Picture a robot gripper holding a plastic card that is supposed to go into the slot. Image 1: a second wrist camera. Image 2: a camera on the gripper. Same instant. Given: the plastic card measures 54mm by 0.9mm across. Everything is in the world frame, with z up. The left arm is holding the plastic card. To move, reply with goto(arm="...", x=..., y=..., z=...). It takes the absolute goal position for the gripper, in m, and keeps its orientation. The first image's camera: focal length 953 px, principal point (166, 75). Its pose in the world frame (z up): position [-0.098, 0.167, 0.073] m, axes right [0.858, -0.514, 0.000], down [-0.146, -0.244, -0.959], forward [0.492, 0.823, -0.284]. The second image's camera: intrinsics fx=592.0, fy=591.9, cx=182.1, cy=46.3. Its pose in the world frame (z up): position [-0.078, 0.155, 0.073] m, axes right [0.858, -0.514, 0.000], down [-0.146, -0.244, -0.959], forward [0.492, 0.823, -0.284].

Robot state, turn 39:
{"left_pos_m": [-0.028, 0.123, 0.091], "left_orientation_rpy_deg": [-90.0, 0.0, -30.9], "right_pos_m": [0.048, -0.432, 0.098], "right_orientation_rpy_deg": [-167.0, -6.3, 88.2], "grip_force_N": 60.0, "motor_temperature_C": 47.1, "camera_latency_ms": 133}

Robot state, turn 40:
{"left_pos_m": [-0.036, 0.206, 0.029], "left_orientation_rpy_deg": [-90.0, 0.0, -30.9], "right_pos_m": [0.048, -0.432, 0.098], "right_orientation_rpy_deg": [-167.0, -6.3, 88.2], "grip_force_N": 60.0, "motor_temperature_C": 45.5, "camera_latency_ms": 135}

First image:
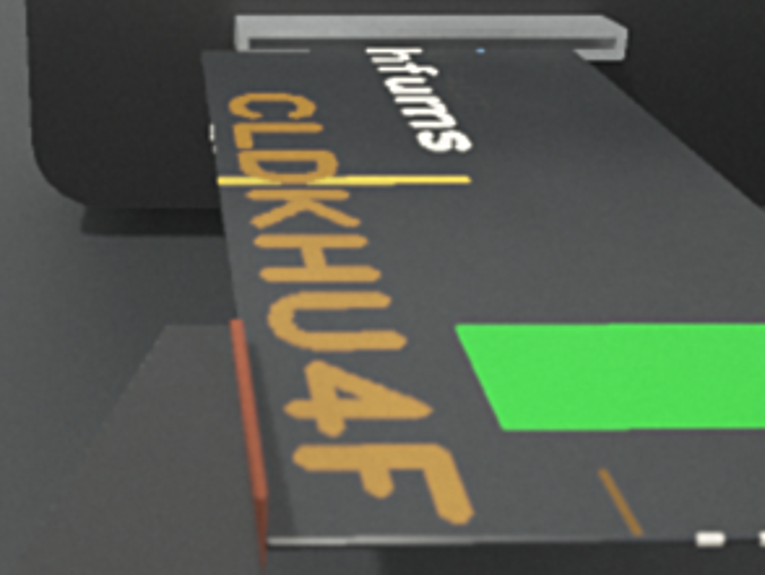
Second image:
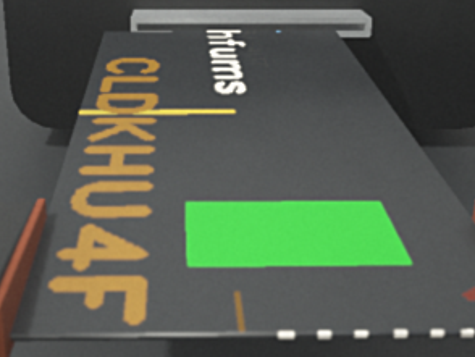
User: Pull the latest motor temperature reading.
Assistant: 45.5 C

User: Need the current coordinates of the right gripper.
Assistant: [0.048, -0.432, 0.098]

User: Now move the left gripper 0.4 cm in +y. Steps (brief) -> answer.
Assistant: Now at [-0.036, 0.206, 0.029]
Move by [0.000, 0.004, 0.000]
x: -0.036 + 0.000 = -0.036
y: 0.206 + 0.004 = 0.210
z: 0.029 + 0.000 = 0.029
Answer: goto(arm="left", x=-0.036, y=0.210, z=0.029)
